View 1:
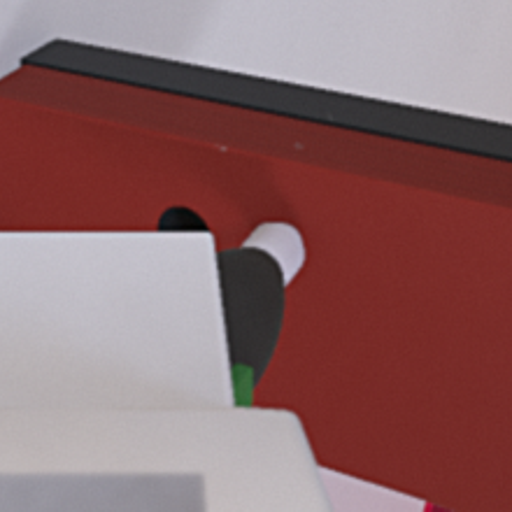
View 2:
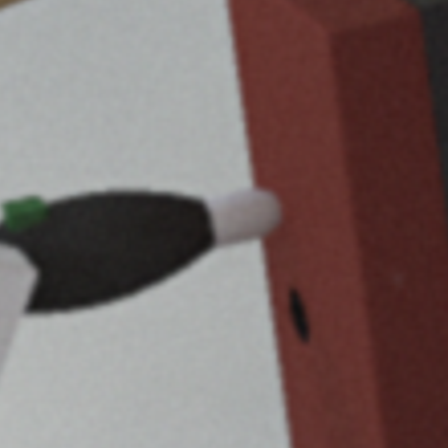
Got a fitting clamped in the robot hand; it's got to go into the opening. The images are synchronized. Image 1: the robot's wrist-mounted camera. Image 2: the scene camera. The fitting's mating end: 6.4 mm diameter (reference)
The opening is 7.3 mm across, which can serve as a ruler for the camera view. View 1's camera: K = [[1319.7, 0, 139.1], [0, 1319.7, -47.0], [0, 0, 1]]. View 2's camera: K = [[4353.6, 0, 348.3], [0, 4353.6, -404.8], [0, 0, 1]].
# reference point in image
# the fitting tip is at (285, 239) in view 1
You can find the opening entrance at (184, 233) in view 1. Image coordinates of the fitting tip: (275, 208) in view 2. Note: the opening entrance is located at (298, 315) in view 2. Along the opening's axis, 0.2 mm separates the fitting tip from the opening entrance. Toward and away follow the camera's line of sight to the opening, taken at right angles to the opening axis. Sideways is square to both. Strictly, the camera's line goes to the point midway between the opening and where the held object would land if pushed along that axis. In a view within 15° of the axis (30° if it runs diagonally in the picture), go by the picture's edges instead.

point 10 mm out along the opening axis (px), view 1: (144, 271)
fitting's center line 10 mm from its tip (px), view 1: (253, 278)
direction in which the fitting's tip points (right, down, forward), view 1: [0.45, -0.24, 0.86]
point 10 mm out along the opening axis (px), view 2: (222, 336)
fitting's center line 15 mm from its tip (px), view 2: (159, 234)
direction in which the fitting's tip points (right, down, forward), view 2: [0.94, -0.17, 0.31]
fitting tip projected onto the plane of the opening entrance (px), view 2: (277, 208)
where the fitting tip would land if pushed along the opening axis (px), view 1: (286, 238)
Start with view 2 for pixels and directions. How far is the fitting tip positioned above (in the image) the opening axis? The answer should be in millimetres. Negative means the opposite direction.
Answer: 13
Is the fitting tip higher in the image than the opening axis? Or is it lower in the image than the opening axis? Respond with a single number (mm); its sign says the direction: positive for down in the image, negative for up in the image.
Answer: -13
